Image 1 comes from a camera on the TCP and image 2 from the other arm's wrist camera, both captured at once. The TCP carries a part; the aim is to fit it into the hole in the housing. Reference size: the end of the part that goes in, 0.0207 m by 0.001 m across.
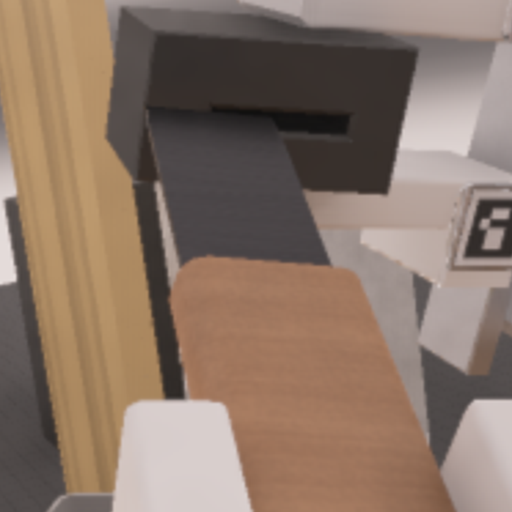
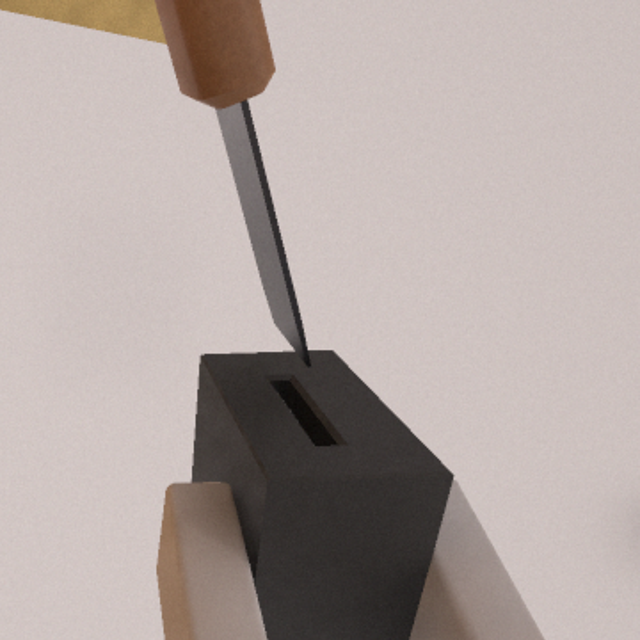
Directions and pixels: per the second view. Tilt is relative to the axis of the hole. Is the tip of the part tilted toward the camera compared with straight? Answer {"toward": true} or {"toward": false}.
{"toward": false}

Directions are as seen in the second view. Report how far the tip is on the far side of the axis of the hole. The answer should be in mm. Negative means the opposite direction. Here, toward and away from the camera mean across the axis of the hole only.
13

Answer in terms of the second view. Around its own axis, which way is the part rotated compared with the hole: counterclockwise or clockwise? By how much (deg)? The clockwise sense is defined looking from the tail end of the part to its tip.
2° clockwise

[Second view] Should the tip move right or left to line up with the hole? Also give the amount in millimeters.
3 mm right

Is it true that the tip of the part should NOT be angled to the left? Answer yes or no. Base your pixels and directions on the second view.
no

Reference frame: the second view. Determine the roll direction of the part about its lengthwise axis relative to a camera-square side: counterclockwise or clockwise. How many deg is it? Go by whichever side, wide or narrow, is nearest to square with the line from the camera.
10° counterclockwise
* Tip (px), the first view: (208, 112)
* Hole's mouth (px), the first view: (281, 122)
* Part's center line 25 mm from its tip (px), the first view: (238, 208)
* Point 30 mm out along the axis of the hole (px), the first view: (347, 172)
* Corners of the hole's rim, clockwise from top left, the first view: (213, 108), (352, 116), (348, 136), (209, 128)
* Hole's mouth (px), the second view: (302, 406)
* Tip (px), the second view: (291, 343)
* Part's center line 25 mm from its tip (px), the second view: (254, 201)
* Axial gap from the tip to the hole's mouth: 5 mm
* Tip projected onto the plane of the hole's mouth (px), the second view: (287, 371)
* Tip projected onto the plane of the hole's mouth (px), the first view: (200, 106)
